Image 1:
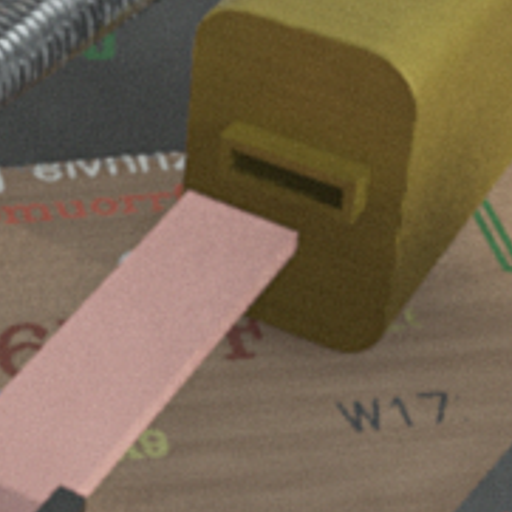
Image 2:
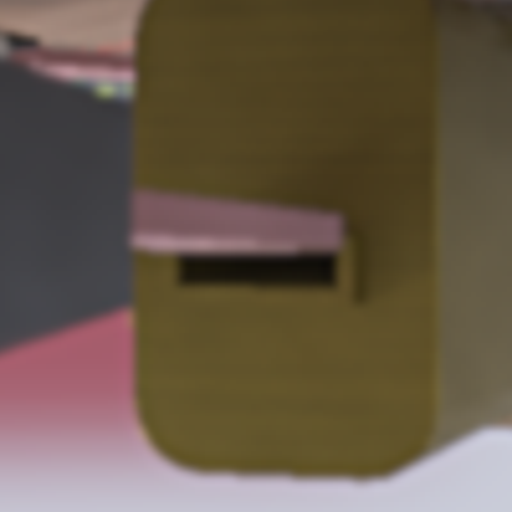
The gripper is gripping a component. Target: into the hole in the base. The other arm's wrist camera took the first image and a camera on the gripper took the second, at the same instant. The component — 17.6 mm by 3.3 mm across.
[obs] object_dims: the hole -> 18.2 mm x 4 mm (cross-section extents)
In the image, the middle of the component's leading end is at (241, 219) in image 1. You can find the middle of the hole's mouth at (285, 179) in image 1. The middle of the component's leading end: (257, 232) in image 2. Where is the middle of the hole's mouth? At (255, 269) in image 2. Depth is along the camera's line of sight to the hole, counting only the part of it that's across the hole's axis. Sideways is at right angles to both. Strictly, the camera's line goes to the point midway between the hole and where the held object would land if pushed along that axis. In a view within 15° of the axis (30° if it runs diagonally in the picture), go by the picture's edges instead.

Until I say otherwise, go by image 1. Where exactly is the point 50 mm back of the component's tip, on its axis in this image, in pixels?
(57, 427)
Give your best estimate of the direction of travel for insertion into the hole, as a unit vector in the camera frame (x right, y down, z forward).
[0.56, -0.51, 0.65]
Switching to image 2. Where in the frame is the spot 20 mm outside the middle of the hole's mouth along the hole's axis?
(182, 276)
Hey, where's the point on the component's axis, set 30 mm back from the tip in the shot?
(145, 223)
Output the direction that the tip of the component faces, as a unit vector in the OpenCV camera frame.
[0.16, 0.04, 0.99]
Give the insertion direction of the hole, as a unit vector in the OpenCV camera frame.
[0.18, 0.00, 0.98]
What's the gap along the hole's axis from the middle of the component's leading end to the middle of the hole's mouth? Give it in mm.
7 mm
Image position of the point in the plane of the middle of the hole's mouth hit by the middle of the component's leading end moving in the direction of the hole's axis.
(281, 231)
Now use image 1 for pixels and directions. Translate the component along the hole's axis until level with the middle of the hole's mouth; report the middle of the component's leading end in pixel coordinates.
(264, 194)
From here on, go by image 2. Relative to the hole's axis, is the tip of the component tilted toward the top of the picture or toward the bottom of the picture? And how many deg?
Down, 2°
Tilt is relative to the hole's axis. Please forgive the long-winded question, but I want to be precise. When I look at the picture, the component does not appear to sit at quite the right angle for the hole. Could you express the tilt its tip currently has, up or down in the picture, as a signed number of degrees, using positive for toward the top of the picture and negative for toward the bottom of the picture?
-2°
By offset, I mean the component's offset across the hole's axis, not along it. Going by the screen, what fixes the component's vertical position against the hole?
Bring it lower
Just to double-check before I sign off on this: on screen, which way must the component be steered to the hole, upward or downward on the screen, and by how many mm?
Downward, 4 mm
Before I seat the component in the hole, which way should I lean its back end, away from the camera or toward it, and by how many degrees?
Away from the camera, by 2 degrees.
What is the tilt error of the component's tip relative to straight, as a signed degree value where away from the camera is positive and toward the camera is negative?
+2°
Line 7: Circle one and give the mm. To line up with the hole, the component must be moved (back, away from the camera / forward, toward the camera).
Back, away from the camera, 3 mm
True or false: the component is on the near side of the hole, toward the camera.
True
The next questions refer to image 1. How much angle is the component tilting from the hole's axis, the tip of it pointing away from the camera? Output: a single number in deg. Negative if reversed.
-3
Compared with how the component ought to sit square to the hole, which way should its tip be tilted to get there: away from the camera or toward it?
Away from the camera
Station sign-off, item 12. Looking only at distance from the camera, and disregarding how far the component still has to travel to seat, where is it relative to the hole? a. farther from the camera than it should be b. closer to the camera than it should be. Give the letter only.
a
